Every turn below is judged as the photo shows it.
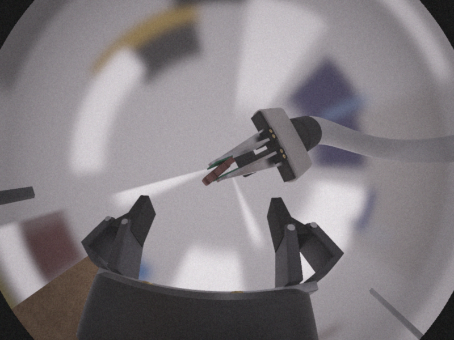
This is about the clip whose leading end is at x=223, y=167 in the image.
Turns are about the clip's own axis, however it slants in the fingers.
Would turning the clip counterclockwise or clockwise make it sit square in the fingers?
clockwise
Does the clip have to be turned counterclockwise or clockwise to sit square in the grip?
clockwise
